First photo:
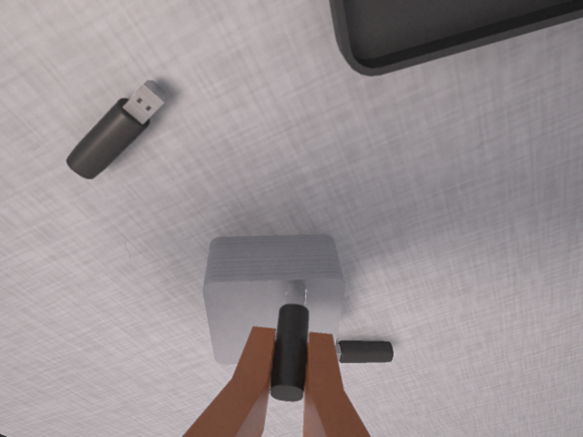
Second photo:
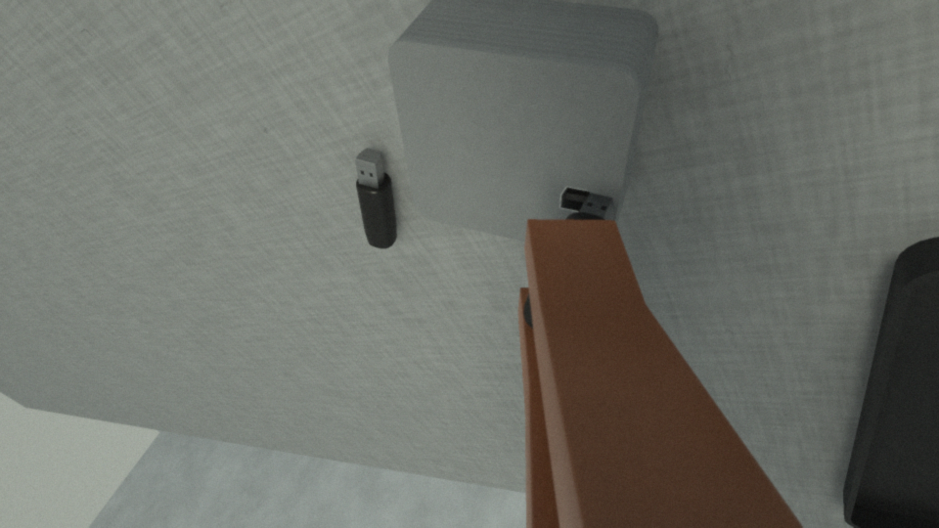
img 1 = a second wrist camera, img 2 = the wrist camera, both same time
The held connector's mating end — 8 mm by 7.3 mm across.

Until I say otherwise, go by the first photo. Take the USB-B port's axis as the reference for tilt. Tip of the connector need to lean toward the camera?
No

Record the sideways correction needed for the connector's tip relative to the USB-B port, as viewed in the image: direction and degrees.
Left, 8.7°

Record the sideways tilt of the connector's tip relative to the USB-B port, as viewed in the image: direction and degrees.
Right, 8.7°

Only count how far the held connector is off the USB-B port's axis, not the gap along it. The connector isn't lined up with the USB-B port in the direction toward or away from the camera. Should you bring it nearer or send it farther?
Farther
